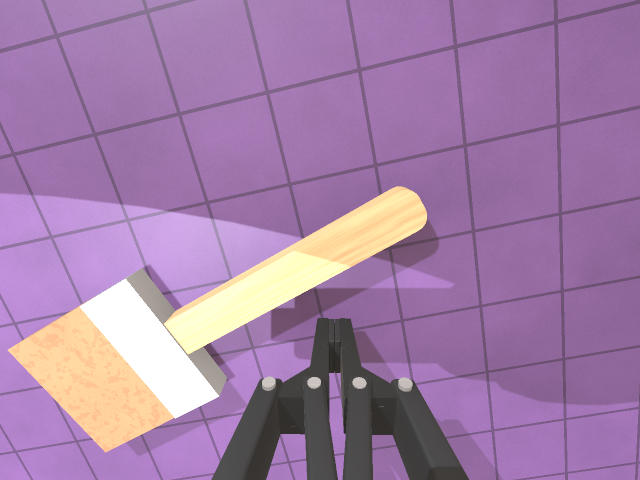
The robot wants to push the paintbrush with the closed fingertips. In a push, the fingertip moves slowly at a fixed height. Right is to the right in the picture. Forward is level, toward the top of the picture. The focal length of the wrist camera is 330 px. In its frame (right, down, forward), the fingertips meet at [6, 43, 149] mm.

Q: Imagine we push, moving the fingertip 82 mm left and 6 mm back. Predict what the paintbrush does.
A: It slides along with almost no turn.
